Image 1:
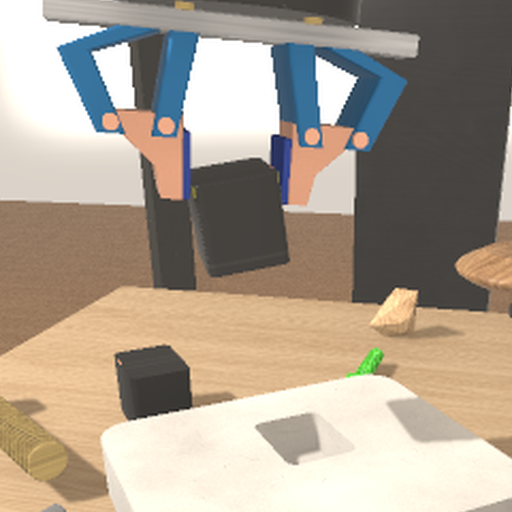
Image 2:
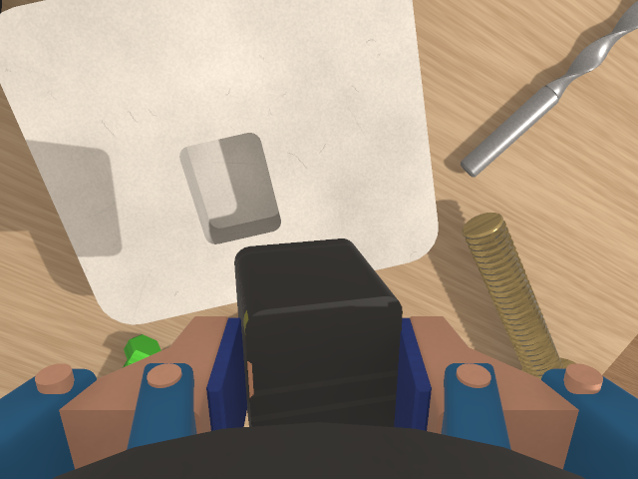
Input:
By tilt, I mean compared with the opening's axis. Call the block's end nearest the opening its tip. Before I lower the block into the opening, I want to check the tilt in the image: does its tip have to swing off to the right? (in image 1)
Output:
No
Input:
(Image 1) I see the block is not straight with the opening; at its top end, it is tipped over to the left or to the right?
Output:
It is tipped to the left.
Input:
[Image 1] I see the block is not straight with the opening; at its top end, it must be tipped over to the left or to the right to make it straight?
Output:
It must be tipped to the right.
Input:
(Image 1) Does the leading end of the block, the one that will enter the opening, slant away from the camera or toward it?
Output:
away
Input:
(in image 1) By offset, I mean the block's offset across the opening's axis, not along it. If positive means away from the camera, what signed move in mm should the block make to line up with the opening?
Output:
-6 mm
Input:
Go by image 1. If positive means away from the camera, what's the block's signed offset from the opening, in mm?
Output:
+6 mm
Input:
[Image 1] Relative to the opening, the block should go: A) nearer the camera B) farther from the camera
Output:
A
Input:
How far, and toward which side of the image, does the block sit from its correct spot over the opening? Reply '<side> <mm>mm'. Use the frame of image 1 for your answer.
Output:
left 19mm
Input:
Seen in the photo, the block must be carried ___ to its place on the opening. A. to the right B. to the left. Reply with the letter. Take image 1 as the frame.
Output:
A
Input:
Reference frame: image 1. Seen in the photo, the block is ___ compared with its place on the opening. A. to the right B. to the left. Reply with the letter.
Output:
B
